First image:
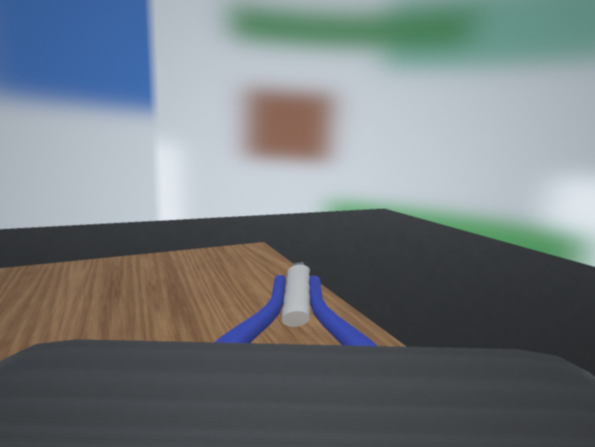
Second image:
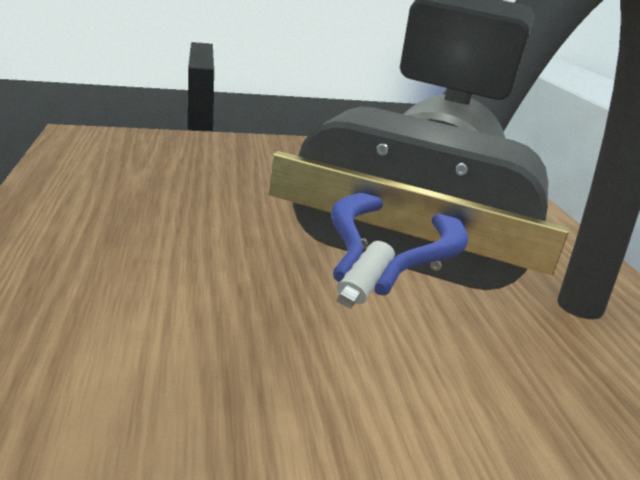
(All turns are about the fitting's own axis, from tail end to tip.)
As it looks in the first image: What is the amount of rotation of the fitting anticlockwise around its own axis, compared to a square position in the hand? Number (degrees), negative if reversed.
12

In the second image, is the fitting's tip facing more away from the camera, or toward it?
toward
